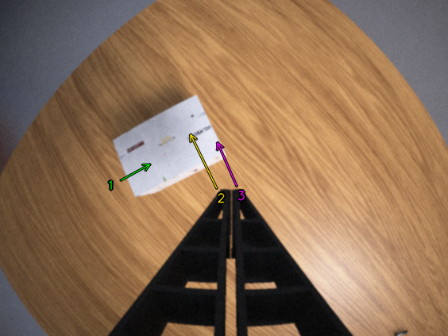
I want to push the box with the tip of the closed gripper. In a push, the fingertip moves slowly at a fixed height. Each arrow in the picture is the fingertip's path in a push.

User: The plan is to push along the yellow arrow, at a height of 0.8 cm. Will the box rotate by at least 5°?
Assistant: Yes.
